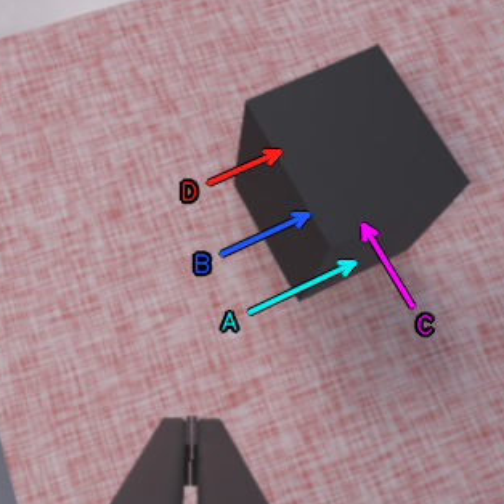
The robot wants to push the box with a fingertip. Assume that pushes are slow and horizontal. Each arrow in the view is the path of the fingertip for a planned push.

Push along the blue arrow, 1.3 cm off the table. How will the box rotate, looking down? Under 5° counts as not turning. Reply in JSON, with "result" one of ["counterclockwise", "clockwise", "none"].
{"result": "none"}
